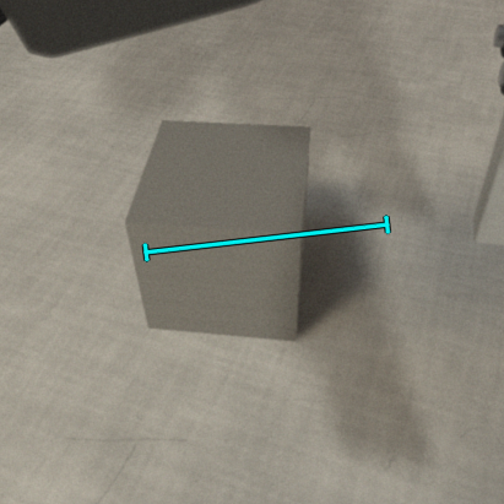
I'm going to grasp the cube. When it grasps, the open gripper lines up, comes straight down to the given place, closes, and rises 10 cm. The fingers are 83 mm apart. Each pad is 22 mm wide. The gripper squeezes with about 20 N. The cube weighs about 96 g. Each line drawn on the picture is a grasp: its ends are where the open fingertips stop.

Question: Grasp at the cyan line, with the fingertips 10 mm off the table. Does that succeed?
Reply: Yes.
